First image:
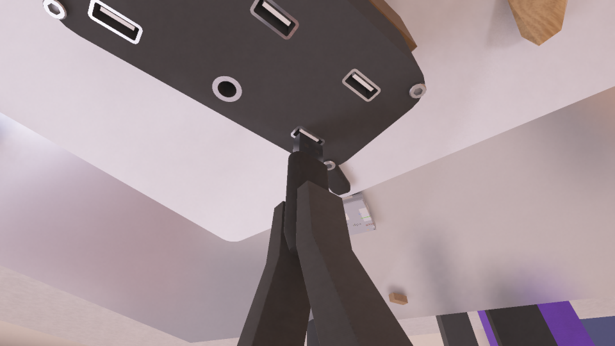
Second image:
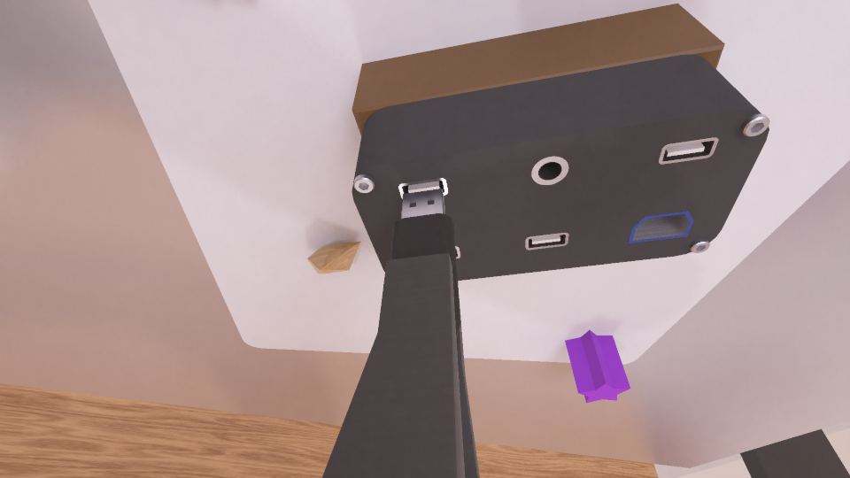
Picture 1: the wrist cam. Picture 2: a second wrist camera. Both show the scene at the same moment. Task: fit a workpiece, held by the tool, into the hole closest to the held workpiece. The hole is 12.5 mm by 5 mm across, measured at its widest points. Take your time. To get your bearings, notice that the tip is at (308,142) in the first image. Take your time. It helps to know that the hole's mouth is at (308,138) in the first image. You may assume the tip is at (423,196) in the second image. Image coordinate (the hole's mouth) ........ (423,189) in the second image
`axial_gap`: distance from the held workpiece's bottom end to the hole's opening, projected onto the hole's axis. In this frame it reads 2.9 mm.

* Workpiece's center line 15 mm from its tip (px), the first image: (308,168)
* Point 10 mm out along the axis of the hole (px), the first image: (308,154)
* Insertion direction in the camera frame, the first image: [-0.01, -0.73, 0.68]
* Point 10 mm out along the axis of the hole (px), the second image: (423,212)
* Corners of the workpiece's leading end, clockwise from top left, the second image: (402,193), (442,187), (444,199), (405,204)
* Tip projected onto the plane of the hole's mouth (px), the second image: (423,189)
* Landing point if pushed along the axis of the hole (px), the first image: (308,137)
